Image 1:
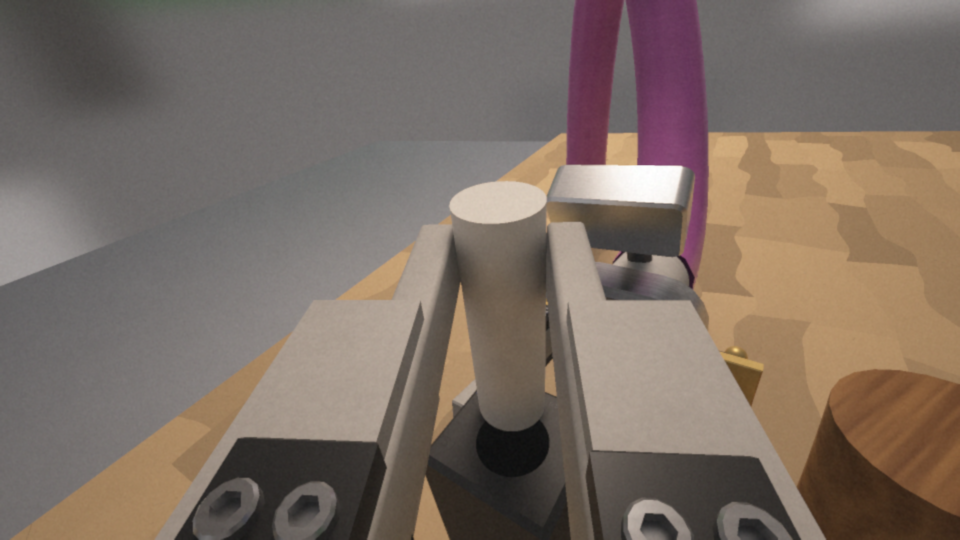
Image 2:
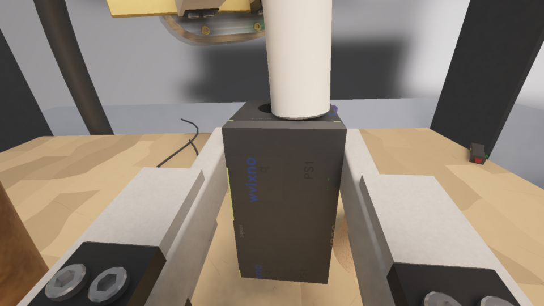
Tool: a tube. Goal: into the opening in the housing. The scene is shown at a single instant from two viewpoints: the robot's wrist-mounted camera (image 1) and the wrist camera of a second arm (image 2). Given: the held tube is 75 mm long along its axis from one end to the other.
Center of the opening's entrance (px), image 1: (512, 440)
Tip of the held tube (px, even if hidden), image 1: (511, 402)
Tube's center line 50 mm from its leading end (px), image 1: (503, 287)
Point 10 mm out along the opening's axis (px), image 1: (509, 420)
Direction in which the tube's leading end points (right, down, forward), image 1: [0.09, 0.82, 0.57]
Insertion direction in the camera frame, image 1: [0.13, 0.84, 0.53]
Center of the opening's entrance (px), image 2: (283, 107)
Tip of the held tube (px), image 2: (300, 112)
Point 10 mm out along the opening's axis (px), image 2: (283, 84)
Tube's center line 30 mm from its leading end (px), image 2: (297, 25)
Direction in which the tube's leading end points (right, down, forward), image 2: [0.08, 0.91, 0.40]
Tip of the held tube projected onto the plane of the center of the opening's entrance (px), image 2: (300, 114)
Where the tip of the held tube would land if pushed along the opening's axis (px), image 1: (512, 404)

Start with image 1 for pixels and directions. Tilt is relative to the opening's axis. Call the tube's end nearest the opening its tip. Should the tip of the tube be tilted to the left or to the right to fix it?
The tip should be tilted to the right.

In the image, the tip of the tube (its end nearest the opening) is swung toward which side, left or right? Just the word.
left

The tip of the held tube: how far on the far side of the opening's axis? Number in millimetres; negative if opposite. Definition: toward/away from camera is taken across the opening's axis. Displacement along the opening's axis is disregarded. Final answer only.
13.6

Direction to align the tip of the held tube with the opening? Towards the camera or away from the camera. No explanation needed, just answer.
Towards

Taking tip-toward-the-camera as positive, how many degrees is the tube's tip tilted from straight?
-3 degrees

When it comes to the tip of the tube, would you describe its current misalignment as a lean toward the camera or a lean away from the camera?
Away

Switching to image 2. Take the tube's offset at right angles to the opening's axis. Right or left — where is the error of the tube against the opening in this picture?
Right

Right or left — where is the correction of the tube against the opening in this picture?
Left
